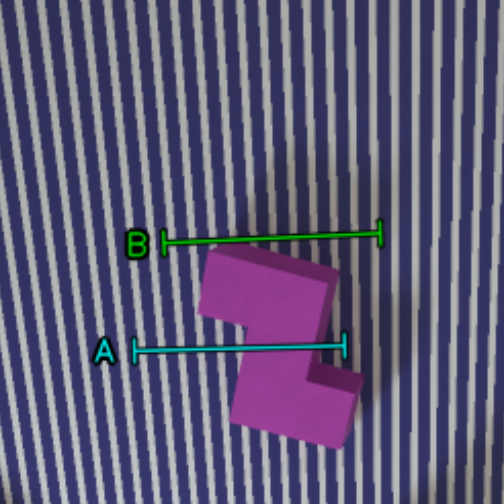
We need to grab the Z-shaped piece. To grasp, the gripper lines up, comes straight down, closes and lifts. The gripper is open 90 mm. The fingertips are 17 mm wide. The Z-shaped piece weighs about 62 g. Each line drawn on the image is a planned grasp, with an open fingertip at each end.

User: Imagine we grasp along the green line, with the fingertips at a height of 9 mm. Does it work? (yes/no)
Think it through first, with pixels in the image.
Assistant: Open fingertips: [163, 243] and [380, 233]
Way in: clear.
The fingers overlap it by 12 mm from their tips.
They meet a corner or a slope.
That's too steep for friction to hold.
Answer: no
